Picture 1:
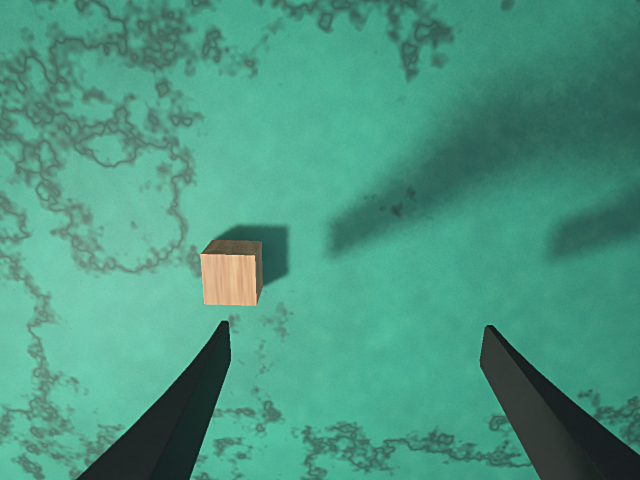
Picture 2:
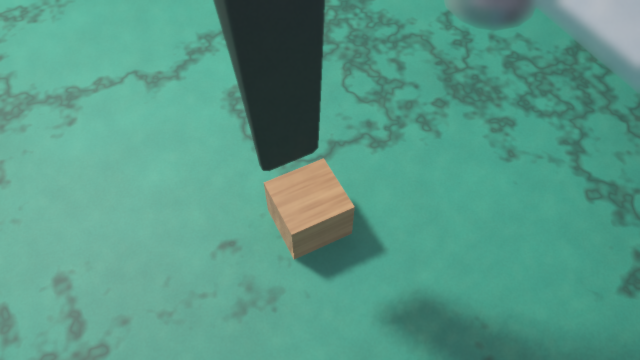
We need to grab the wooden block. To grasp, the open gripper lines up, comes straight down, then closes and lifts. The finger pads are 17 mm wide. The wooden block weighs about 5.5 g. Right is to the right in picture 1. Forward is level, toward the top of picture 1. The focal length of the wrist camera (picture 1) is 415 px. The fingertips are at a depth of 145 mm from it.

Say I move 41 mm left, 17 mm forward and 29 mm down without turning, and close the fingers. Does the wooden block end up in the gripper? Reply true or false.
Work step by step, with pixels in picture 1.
Open fingertips: (141, 264) and (359, 267)
Their height above the table: 21 mm
Way in: clear.
Between the pads: nothing. They close 3 mm short of it.
Answer: false

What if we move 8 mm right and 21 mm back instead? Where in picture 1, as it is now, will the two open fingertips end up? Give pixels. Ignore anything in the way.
(254, 389) and (495, 394)

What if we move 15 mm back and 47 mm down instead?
(254, 312) and (442, 315)
